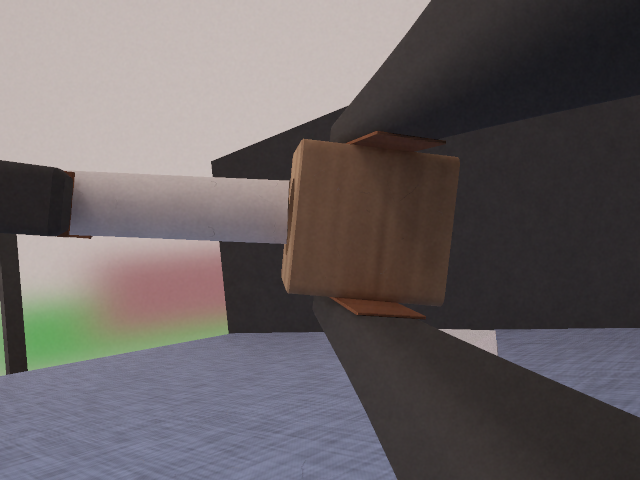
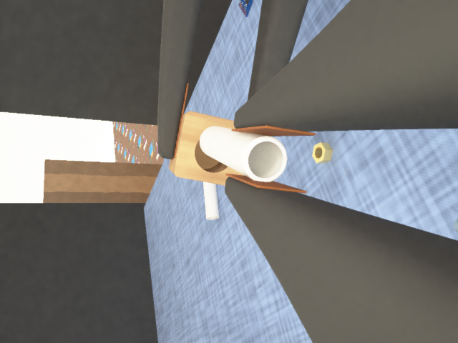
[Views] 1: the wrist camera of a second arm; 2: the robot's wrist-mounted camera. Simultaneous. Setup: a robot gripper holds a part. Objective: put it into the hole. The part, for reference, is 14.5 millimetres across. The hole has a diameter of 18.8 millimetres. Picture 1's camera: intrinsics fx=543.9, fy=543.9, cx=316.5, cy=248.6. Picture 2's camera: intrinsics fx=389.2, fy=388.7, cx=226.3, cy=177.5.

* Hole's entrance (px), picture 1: [289, 216]
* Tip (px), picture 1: [288, 212]
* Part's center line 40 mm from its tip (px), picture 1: [111, 204]
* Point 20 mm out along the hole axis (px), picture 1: [205, 208]
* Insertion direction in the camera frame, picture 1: [0.99, 0.10, 0.11]
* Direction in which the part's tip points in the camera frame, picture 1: [1.00, 0.04, 0.04]
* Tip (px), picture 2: [214, 141]
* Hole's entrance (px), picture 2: [214, 153]
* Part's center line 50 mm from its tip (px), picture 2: [248, 153]
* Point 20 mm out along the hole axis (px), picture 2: [223, 154]
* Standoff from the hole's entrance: 0.8 mm
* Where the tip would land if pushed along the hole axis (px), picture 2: [214, 141]
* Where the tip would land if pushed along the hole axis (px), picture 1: [291, 212]
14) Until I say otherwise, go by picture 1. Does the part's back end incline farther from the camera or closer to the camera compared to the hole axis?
Farther
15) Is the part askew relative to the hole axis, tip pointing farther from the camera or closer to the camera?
Closer
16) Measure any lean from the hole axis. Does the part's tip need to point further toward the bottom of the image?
Yes
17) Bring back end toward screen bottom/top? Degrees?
Toward screen top, 3°
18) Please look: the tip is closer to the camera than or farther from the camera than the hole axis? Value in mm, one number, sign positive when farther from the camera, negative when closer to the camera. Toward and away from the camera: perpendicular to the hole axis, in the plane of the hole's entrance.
-5.3
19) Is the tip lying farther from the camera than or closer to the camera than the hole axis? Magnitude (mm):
Closer, 5.3 mm
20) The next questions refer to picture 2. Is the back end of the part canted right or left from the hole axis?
Right
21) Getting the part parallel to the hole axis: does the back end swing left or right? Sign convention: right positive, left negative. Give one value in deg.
-2
